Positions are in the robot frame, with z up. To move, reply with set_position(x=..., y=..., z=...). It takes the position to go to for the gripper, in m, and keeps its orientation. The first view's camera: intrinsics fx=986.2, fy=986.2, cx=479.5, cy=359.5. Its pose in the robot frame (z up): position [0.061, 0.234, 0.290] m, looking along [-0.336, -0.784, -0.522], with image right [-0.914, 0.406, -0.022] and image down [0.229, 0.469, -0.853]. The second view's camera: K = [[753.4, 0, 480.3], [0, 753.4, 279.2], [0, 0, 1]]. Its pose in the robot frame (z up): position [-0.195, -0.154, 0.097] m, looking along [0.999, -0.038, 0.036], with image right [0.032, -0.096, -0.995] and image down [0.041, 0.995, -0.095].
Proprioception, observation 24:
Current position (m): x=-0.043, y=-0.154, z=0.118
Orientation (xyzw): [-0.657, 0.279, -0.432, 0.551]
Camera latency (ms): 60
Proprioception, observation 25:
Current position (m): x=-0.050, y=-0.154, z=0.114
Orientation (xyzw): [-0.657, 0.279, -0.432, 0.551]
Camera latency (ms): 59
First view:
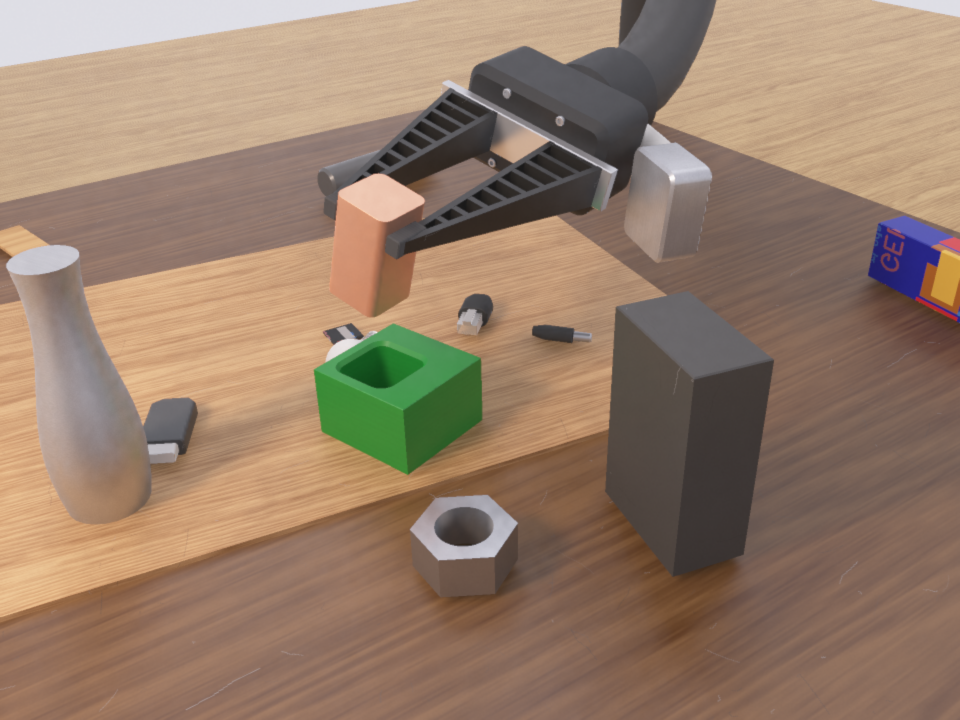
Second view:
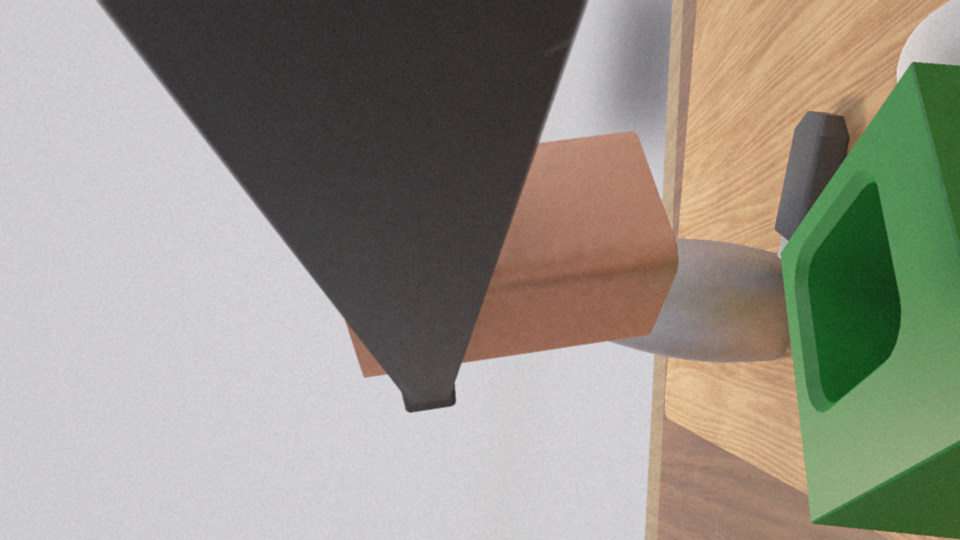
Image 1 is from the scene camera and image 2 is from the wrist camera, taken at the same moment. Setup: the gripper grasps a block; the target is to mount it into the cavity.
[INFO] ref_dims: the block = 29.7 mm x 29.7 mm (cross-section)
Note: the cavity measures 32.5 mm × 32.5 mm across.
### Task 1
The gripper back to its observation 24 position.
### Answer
set_position(x=-0.043, y=-0.154, z=0.118)
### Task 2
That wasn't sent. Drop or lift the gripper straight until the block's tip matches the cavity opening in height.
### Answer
set_position(x=-0.050, y=-0.154, z=0.078)
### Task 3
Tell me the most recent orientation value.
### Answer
[-0.657, 0.279, -0.432, 0.551]
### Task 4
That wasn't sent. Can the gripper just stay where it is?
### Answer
set_position(x=-0.050, y=-0.154, z=0.114)
